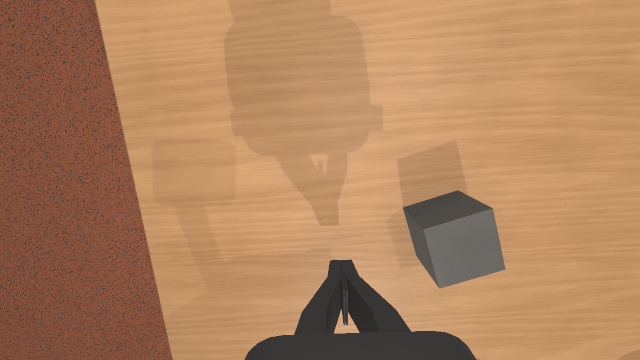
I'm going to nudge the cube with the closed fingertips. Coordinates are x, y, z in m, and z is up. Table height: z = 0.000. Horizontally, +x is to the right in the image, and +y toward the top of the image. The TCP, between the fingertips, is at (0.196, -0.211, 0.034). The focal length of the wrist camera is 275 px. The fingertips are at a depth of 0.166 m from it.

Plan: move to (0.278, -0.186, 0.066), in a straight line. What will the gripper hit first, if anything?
Nothing
